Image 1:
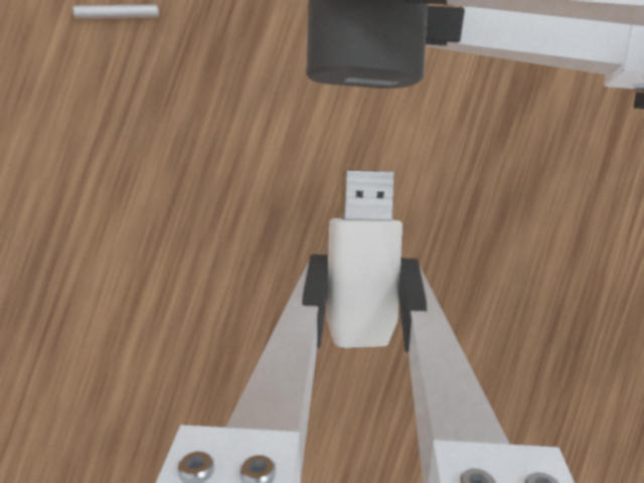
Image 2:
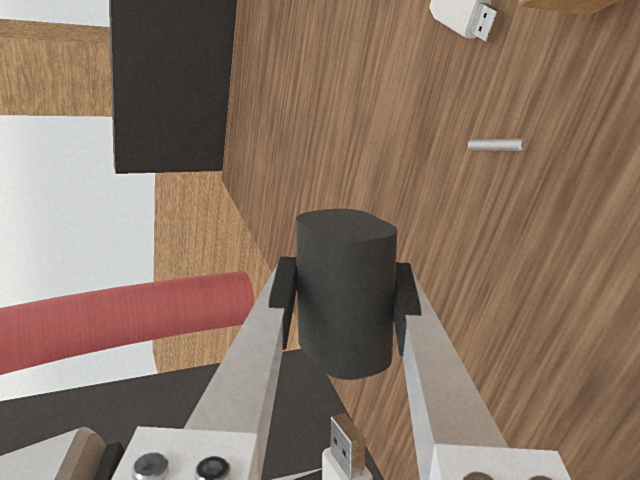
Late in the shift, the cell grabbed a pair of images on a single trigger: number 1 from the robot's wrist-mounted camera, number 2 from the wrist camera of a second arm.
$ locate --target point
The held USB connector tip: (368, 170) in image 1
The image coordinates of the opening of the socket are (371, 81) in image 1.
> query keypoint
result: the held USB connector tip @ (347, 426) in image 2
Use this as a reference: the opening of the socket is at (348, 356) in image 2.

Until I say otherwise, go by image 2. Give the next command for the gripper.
It's lined up and straight, so slide it straight in.
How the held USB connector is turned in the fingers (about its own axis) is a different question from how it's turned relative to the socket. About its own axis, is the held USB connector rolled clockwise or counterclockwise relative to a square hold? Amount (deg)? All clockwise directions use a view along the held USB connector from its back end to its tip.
clockwise, 17°
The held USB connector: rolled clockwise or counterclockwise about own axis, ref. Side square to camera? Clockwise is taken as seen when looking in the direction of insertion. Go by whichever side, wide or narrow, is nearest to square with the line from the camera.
clockwise
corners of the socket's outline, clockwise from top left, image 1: (343, 81), (349, 77), (400, 81), (392, 85)
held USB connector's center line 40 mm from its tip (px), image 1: (361, 331)
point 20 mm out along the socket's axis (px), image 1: (368, 165)
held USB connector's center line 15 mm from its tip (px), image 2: (346, 473)
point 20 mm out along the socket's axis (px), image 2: (347, 422)
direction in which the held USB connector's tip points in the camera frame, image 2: [0.00, -0.95, -0.31]
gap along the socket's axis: 21 mm
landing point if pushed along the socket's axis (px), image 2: (348, 356)
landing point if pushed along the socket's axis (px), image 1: (371, 81)
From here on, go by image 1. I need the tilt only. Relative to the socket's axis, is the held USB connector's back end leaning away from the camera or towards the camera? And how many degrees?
0°
